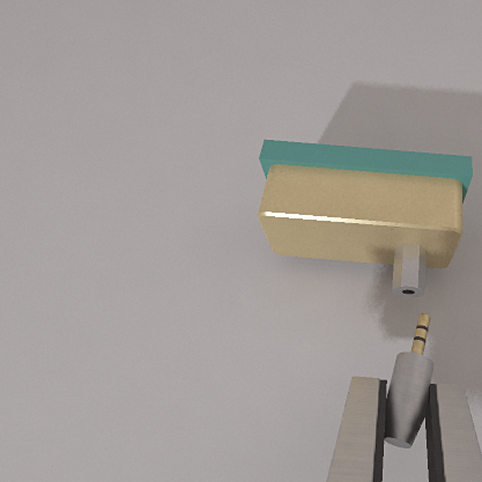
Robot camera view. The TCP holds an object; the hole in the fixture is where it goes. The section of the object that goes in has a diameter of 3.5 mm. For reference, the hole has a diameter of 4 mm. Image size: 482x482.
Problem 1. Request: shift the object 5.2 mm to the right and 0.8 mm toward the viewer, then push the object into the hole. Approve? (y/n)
No. That move goes the wrong way. Tilt the object's tail end 10 degrees to the right and 11 degrees away from the viewer, pivoting on its tip. Shift the object 5.2 mm to the left and 0.8 mm toward the viewer. Then push it straight in.
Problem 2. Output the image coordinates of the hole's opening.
[408, 291]
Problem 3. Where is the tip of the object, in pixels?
[425, 315]
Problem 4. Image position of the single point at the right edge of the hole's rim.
[415, 292]
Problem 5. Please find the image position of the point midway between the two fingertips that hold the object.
[406, 397]
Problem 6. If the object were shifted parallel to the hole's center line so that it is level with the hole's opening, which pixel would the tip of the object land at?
[425, 293]
